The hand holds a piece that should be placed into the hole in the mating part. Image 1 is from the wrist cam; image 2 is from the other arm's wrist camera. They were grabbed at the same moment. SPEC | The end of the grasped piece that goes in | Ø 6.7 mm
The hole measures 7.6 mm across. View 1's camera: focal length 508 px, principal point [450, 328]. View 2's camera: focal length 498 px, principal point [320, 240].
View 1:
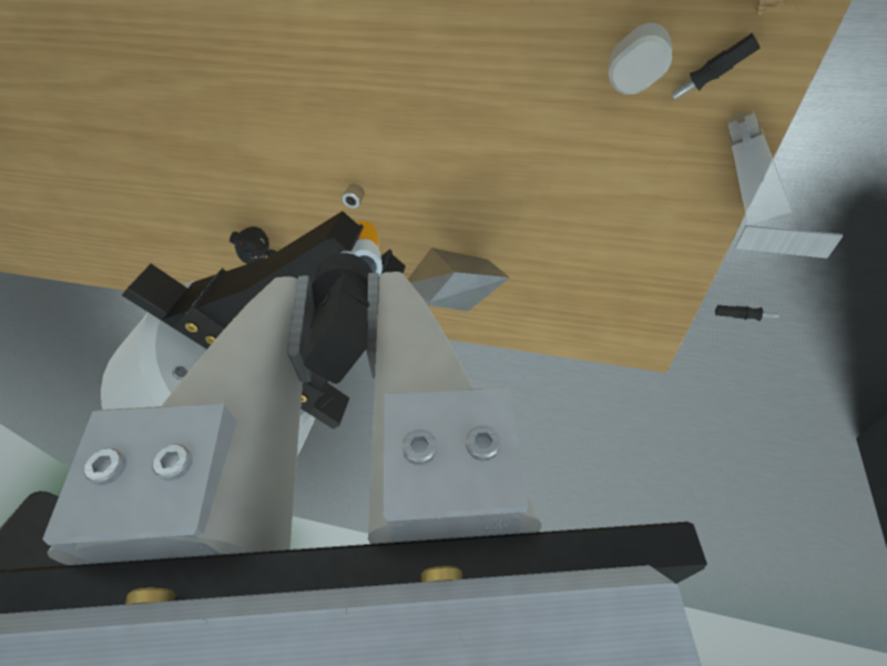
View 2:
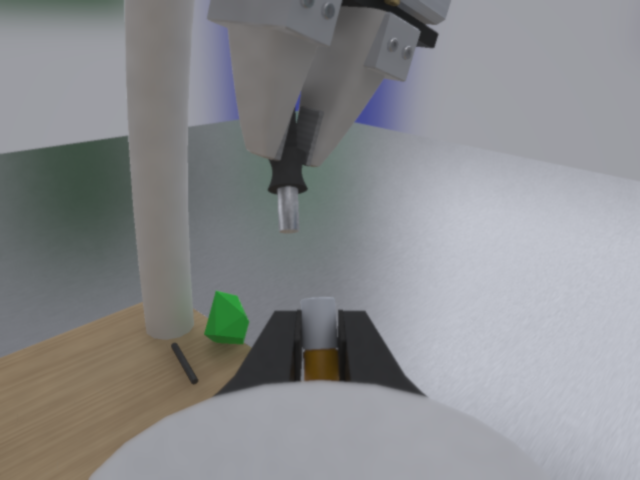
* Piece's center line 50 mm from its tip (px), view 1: [336, 350]
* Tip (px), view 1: [346, 263]
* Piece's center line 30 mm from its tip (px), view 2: [286, 144]
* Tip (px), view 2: [289, 231]
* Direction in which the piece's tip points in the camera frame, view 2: [0.05, 0.98, -0.19]
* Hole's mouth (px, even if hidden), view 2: [317, 298]
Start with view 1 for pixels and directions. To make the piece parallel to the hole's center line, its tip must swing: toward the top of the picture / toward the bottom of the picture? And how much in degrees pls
Down, 1.0 degrees
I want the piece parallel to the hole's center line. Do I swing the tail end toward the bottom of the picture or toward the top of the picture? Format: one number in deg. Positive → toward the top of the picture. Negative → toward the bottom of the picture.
1.0
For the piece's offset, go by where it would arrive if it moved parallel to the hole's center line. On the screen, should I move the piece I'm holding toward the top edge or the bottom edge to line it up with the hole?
bottom
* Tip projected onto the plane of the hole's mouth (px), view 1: [348, 243]
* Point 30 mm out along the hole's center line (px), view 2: [312, 205]
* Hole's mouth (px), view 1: [364, 267]
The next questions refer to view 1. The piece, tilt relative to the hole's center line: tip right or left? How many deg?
Right, 0.4 degrees
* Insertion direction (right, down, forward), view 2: [0.05, 0.98, -0.21]
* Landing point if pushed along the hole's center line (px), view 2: [292, 301]
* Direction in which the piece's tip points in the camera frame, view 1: [-0.15, -0.40, 0.91]
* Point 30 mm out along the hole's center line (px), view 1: [364, 301]
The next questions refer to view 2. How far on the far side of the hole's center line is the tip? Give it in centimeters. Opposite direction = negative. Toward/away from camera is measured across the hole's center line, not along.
0.28
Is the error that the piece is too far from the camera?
Yes
